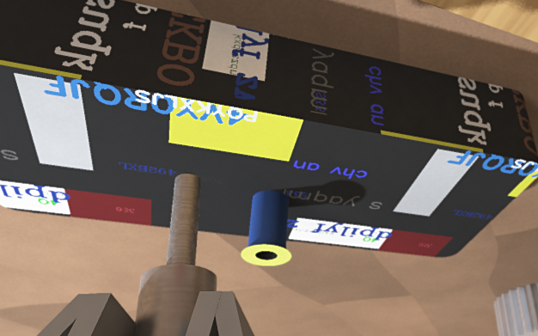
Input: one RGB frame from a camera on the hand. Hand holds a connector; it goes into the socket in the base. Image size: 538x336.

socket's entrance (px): [266, 255]
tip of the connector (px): [188, 177]
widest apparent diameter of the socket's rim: 22 px
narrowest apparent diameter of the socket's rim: 9 px
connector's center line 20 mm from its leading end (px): [178, 292]
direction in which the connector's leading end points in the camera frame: [-0.13, -0.83, 0.54]
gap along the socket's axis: 0 mm
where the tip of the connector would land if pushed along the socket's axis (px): [188, 176]
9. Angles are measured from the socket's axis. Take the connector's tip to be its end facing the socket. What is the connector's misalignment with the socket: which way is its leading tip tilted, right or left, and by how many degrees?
Left, 4 degrees
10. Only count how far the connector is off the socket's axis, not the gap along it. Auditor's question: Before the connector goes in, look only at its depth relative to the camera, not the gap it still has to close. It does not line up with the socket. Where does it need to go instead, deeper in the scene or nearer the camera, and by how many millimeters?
Deeper in the scene, 28 mm
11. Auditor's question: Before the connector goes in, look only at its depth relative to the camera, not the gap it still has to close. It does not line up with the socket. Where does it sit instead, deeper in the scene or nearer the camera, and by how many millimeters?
Nearer the camera, 28 mm
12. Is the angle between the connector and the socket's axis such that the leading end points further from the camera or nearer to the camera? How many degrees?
further, 2 degrees
